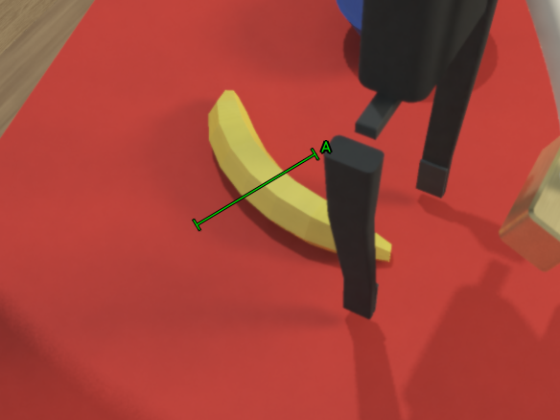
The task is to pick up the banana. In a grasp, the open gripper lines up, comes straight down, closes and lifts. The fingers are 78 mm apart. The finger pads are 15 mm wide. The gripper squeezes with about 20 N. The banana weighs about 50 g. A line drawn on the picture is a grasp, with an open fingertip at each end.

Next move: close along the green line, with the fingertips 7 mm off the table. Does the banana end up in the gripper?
Yes
